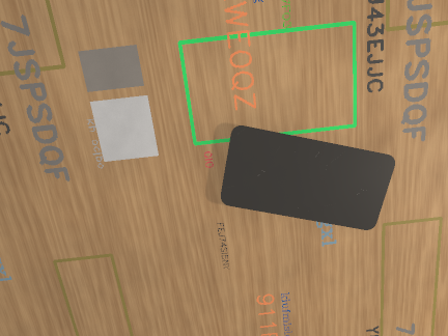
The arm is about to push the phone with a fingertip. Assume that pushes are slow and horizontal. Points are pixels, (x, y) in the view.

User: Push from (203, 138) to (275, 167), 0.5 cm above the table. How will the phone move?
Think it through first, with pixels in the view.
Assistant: In the view, it goes mostly right.
The center of mass is at (306, 179).
The push's line passes through the center of mass.
Pushing right, through the center of mass, slides it with almost no turn.
Answer: It slides along with almost no turn.
